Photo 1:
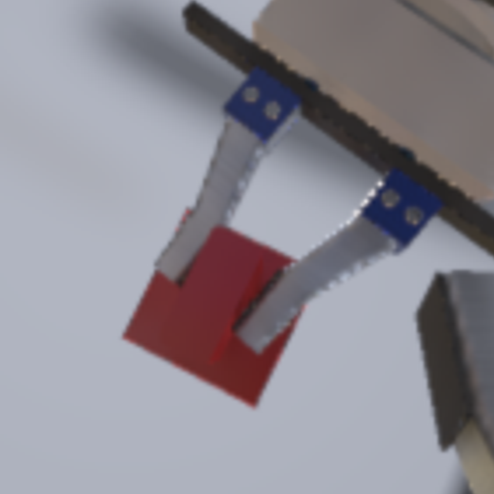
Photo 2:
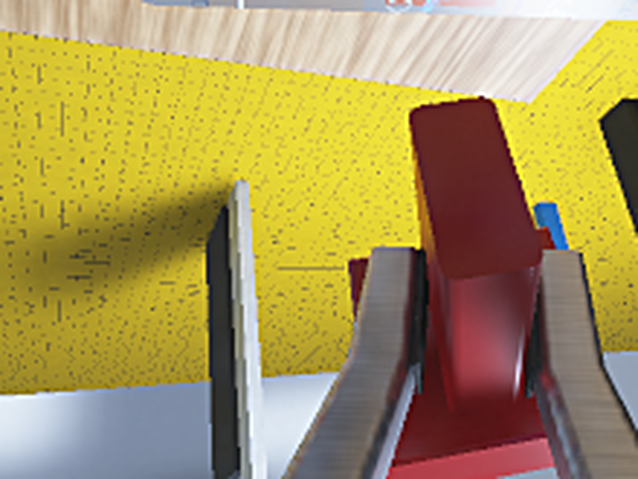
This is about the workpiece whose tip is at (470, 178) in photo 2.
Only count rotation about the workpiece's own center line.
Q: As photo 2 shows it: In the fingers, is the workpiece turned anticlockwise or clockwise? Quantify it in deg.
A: Anticlockwise, 12.8°
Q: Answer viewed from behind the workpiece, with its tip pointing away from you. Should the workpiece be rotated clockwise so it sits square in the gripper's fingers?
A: No
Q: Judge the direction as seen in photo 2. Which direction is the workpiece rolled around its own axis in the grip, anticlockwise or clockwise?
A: Anticlockwise
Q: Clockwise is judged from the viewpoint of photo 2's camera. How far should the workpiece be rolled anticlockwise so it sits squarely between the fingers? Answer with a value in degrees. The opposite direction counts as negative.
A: -12.8
